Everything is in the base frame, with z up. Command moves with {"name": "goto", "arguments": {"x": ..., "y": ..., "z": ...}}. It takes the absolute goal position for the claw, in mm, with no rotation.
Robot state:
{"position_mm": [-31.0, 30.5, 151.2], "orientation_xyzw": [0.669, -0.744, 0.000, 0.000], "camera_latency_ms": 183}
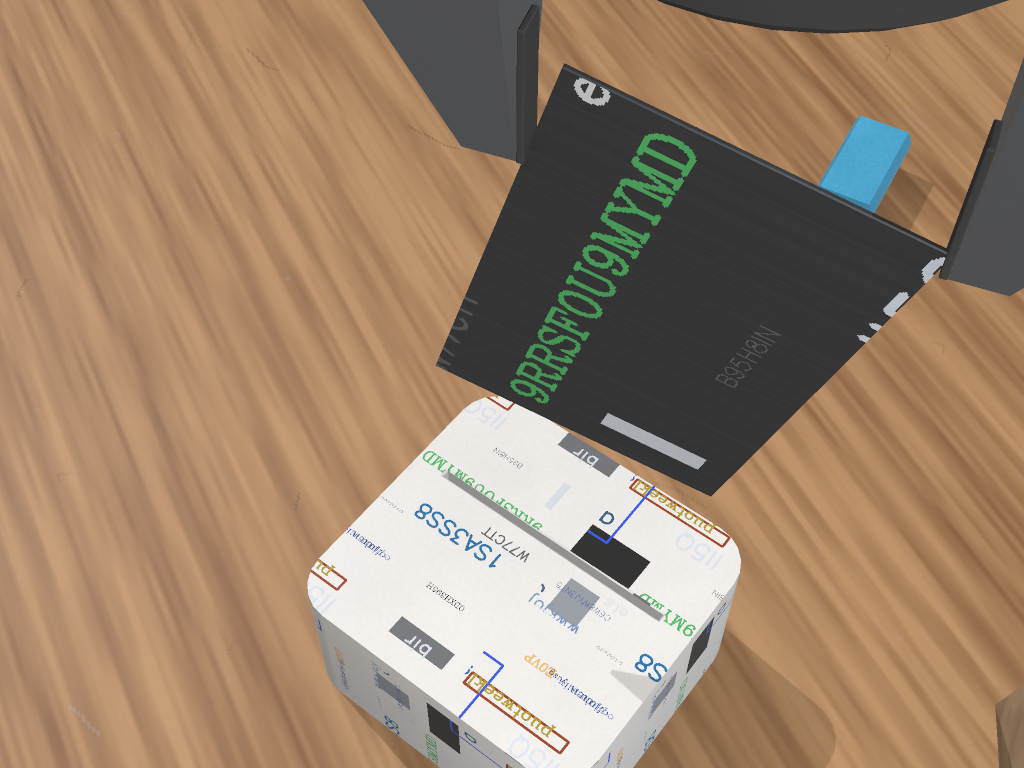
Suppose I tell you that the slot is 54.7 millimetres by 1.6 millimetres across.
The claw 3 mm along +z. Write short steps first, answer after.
Now at [-31.0, 30.5, 151.2]
Move by [0.0, 0.0, 3.0]
x: -31.0 + 0.0 = -31.0
y: 30.5 + 0.0 = 30.5
z: 151.2 + 3.0 = 154.2
=> {"name": "goto", "arguments": {"x": -31.0, "y": 30.5, "z": 154.2}}
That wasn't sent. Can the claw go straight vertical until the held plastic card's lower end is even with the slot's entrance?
{"name": "goto", "arguments": {"x": -31.0, "y": 30.5, "z": 106.3}}
